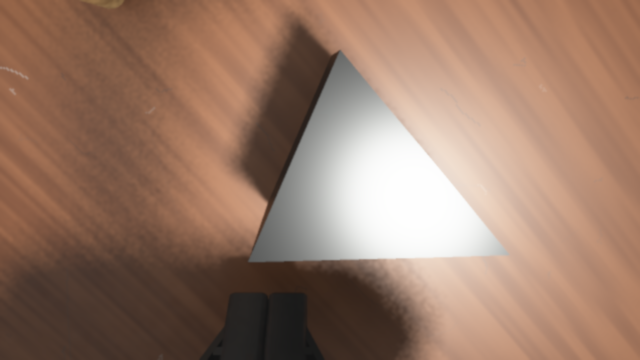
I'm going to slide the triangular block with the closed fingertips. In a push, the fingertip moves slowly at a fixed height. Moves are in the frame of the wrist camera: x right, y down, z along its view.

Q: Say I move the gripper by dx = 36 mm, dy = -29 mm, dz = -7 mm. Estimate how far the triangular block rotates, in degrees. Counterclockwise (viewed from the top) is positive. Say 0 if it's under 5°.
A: 21
